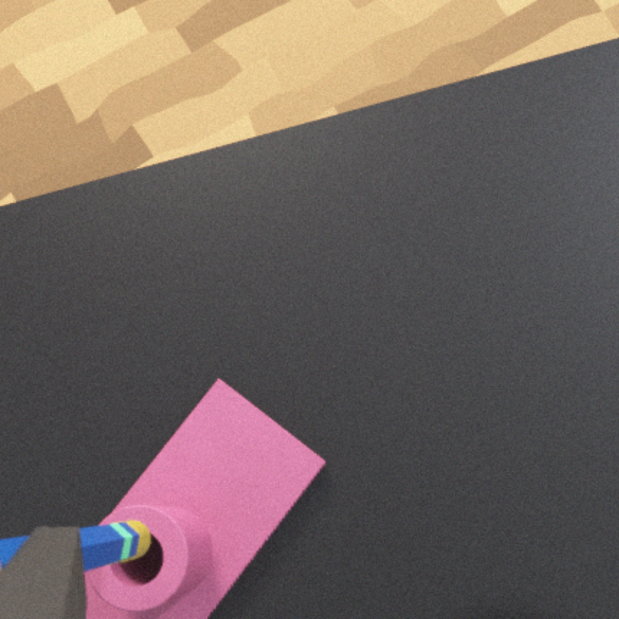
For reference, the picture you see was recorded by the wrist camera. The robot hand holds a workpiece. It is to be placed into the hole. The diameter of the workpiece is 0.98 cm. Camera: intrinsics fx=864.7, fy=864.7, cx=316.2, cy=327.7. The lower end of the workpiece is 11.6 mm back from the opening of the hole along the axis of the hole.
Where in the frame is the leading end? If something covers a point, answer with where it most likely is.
(132, 539)
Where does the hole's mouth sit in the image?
(136, 557)
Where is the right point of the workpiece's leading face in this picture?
(147, 539)
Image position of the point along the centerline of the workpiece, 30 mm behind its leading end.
(99, 546)
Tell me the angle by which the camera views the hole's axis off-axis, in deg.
15°
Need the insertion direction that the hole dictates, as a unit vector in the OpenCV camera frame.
[0.05, 0.21, 0.98]
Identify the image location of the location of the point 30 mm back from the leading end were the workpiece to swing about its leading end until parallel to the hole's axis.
(98, 542)
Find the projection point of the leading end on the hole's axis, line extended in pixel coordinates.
(125, 560)
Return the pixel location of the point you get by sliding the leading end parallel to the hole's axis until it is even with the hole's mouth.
(143, 538)
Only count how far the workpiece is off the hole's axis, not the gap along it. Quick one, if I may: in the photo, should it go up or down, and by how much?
Down, 5.2 mm
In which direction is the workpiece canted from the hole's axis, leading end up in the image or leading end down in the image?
up
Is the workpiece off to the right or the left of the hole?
It's off to the right.
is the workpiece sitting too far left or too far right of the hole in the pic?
too far right
